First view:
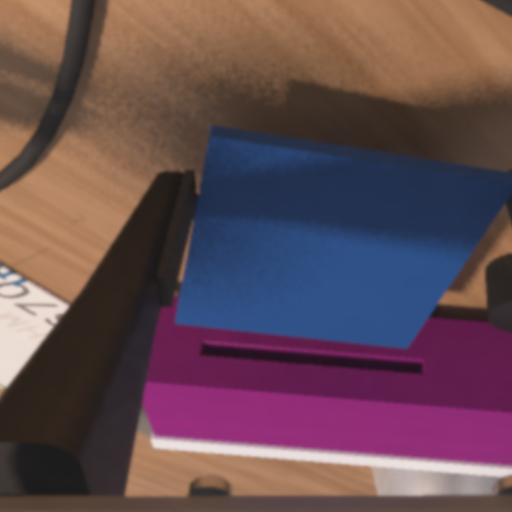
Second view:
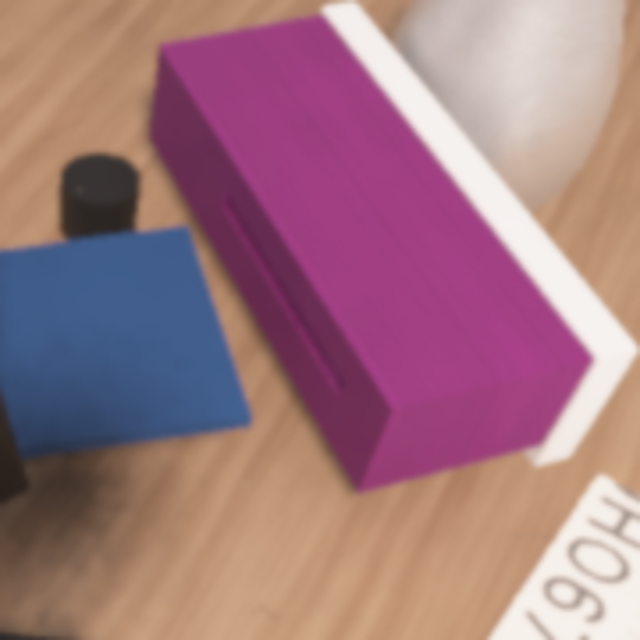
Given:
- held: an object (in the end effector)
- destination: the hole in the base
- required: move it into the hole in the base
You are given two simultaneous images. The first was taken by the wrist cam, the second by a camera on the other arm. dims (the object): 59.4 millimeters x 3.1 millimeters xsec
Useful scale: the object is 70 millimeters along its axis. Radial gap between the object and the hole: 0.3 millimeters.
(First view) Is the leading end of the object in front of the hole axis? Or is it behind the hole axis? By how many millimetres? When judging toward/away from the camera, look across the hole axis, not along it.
0 mm
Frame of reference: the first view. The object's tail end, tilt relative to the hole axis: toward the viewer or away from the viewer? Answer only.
away
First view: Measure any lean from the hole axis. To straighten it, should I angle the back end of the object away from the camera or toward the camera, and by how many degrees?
Toward the camera, 3 degrees
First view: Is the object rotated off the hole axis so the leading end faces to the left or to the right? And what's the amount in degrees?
10° left
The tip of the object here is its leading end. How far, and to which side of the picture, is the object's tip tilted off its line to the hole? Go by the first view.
10° to the left
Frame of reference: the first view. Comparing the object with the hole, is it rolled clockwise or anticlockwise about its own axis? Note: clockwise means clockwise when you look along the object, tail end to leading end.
anticlockwise
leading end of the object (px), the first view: (294,331)
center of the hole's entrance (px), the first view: (312,357)
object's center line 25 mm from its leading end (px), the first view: (316,280)
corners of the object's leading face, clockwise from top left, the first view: (176,312), (406,338), (406,349), (174,324)
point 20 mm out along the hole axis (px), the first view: (315,324)
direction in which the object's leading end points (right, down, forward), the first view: [-0.25, 0.65, 0.72]
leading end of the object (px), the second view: (217,319)
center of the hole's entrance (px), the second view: (279,288)
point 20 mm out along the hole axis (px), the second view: (192,308)
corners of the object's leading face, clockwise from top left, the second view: (188,224), (252,416), (250,427), (187,236)
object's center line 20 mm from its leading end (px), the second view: (122,332)
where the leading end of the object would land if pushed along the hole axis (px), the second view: (290,302)
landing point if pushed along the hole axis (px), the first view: (293,358)
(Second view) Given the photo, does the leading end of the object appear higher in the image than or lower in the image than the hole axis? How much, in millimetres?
3 mm lower
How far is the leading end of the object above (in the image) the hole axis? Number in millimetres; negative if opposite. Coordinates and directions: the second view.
-3
